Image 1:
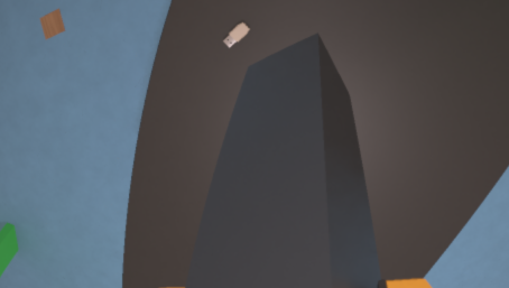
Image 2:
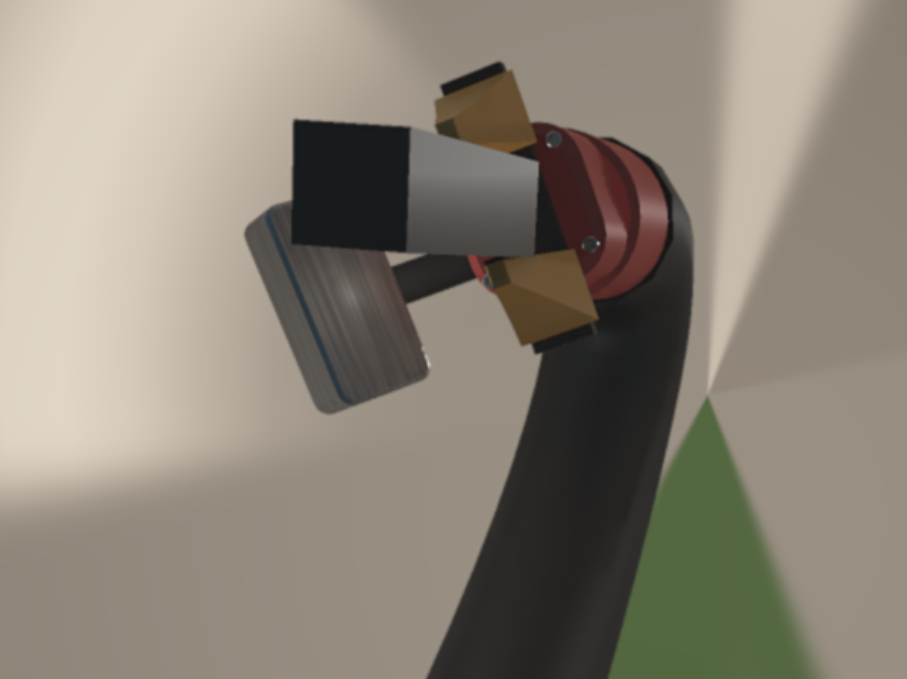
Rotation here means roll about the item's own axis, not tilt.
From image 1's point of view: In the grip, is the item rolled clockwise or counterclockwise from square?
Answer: Counterclockwise

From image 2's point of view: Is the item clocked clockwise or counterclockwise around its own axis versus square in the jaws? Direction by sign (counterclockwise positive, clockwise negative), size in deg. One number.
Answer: -23

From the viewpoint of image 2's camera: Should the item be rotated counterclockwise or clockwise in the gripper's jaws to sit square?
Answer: Counterclockwise
